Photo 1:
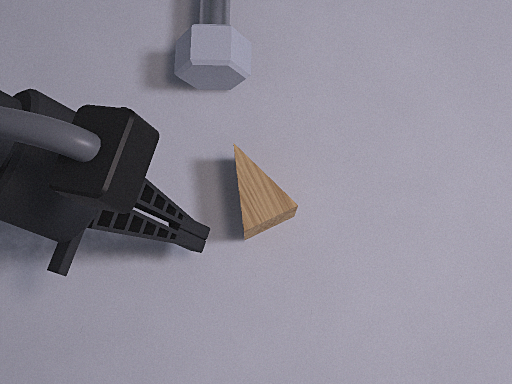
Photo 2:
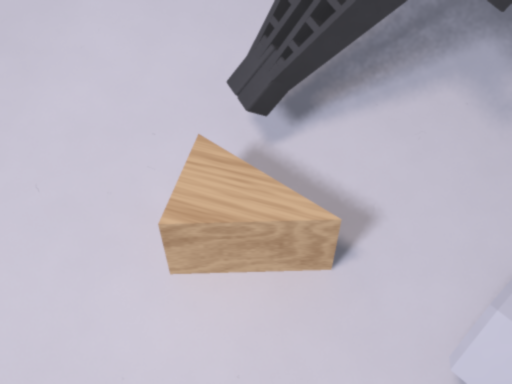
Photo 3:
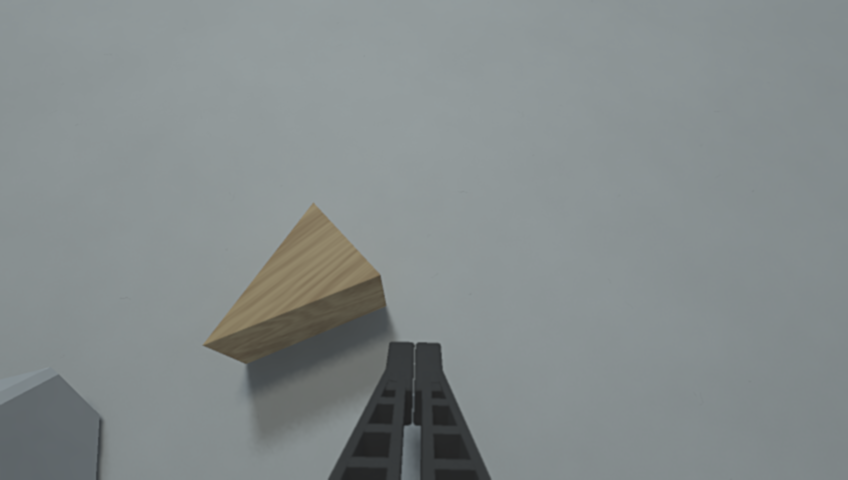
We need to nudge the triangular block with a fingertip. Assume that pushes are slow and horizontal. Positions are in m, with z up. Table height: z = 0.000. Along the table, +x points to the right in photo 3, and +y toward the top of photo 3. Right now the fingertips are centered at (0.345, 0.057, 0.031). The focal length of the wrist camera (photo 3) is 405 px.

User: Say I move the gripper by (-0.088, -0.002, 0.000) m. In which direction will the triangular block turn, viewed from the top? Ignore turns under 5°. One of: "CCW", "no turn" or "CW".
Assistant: no turn

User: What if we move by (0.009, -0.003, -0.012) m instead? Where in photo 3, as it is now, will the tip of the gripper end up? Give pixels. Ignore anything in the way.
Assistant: (436, 372)

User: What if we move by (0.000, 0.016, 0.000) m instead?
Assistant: (415, 316)

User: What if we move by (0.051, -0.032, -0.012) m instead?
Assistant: (553, 453)

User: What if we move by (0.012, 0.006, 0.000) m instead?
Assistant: (447, 342)

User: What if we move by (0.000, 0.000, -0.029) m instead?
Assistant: (414, 369)

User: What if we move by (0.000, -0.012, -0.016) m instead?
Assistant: (414, 397)

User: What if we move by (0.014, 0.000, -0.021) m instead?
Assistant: (447, 367)
